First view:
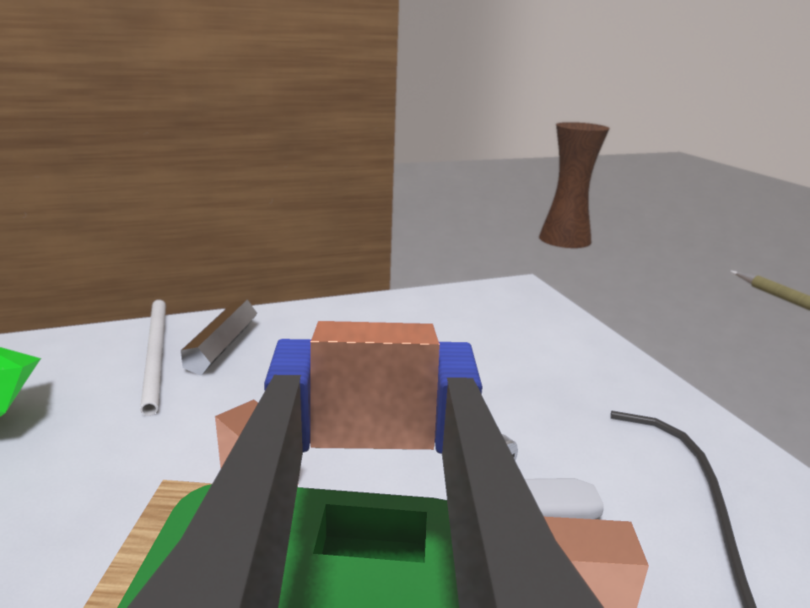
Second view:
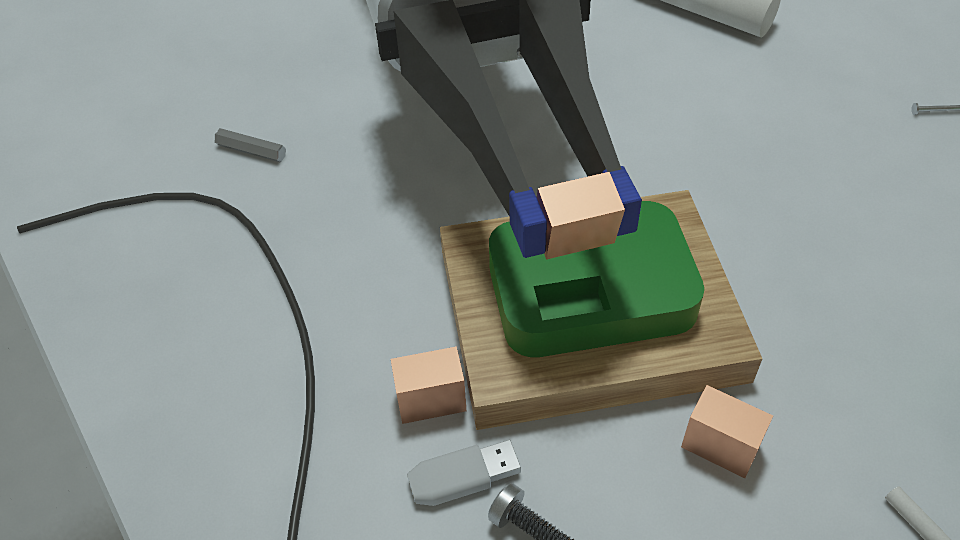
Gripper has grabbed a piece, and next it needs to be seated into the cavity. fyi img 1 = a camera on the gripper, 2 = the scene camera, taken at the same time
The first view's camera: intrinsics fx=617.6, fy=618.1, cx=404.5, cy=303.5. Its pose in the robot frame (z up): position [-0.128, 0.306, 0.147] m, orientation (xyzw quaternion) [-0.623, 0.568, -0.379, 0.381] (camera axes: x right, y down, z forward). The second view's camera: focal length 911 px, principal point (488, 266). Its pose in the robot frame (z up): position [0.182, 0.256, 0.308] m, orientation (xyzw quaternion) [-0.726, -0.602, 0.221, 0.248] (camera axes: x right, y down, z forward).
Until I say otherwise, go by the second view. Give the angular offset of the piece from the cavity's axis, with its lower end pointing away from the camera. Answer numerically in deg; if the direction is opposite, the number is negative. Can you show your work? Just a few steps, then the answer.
Lower end at (573, 232)
20 mm back along its center line: (580, 202)
If it were straight, that would be at (576, 193)
The difference has a component of 8.2 px nearer to the camera
At about 2.21 px/mm, that's 8.2 / 2.21 = 3.7 mm
Its tail end leans asin(3.7 / 20) = 11° that way, so its lower end points further from the camera
Answer: +11
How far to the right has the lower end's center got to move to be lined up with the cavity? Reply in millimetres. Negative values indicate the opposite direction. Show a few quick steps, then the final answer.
Lower end at (573, 232), cavity at (571, 297)
Gap along the axis ≈ 32.5 mm
Pushed straight in, it lands at (569, 289)
Its miss has a component of 3.2 px to the left
Scale that way ≈ 2.67 px/mm
Offset = 3.2 / 2.67 = 1.2 mm
Answer: +1.2
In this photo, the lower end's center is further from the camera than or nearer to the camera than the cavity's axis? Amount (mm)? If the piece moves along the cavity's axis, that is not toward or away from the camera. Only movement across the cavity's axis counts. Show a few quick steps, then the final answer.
The second view: lower end at (573, 232), cavity at (571, 297)
The first view: lower end at (372, 432), cavity at (372, 531)
Let g be the gap along the axis, d the offset away from the second view's camera, and s the offset to the right in the second view
s ≈ -1.2 mm
In the second view it looks 22.6 mm out along the axis: 0.6 g + 0.8 d = 22.6
In the first view it looks 20.0 mm out along the axis: 0.7 g - 0.66 d + 0.27 s = 20.0
Solving: g = 32.6 mm, d = 3.8 mm
Answer: 3.8 mm further
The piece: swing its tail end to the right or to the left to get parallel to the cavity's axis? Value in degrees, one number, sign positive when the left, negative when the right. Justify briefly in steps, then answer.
Lower end at (573, 232)
20 mm back along its center line: (580, 202)
If it were straight, that would be at (576, 193)
The difference has a component of 4.4 px to the right
At about 3.03 px/mm, that's 4.4 / 3.03 = 1.5 mm
Its tail end leans asin(1.5 / 20) = 4° that way, so its lower end points to the left
Answer: +4
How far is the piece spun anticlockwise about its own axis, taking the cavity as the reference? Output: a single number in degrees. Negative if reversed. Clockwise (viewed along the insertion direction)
+6
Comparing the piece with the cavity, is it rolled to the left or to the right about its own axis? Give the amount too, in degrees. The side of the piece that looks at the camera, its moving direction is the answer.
6 degrees right
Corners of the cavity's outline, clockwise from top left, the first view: (325, 504), (427, 511), (424, 562), (312, 553)
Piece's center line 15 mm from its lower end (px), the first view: (374, 366)
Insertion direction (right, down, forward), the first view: [-0.04, 0.91, 0.42]
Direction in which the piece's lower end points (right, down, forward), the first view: [-0.04, 0.97, 0.23]
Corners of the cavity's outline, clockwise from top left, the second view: (533, 286), (600, 275), (611, 309), (542, 320)
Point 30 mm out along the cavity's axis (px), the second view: (576, 246)
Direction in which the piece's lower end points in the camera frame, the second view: [-0.03, 0.46, 0.89]
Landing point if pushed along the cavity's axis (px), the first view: (370, 544)
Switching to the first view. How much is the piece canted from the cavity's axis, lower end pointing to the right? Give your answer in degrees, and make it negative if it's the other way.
0
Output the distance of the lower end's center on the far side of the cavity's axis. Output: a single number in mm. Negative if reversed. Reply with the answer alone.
-4.1
